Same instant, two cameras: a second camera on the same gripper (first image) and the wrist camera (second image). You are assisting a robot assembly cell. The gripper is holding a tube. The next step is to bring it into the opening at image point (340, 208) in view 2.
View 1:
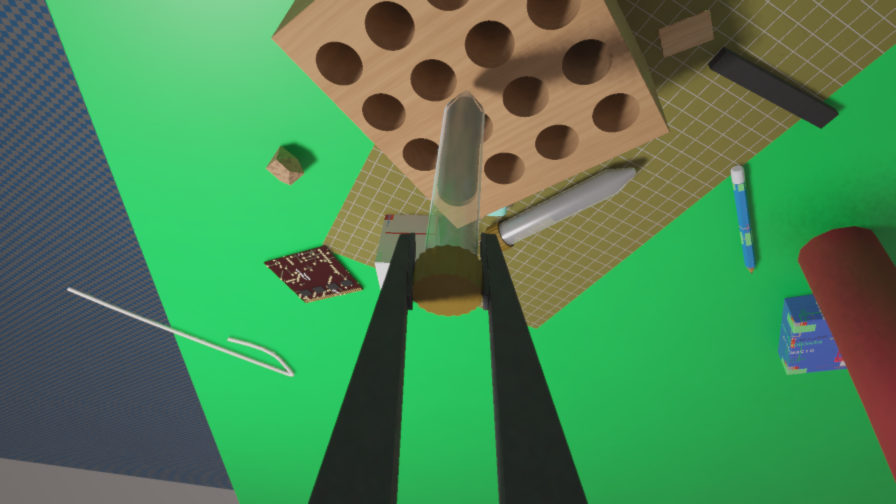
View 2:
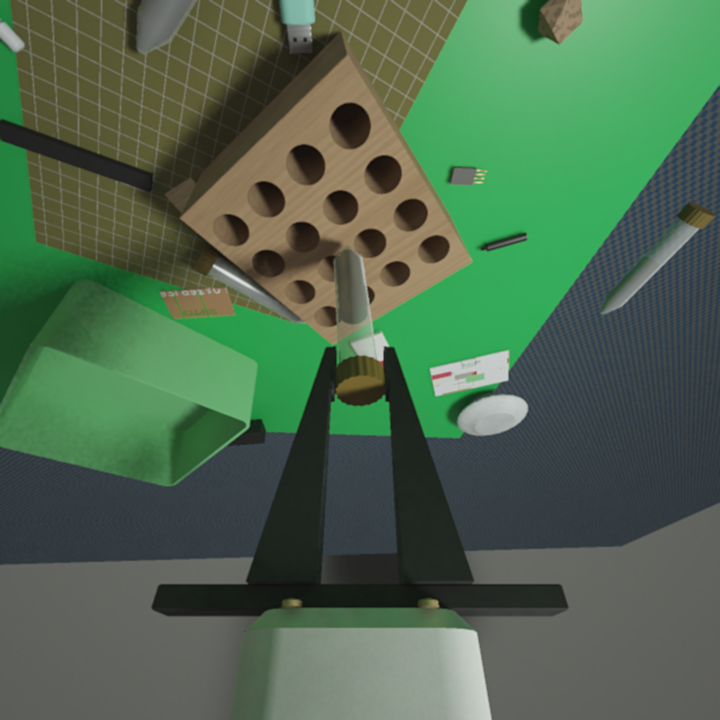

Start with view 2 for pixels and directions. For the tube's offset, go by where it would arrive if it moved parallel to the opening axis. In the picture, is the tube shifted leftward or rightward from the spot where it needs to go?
It's shifted rightward.
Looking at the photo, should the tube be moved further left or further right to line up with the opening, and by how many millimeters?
Further left, 1.3 mm
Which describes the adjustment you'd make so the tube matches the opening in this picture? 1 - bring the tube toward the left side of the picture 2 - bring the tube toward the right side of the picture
1
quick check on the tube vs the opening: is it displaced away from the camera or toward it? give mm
away from the camera, 21.2 mm
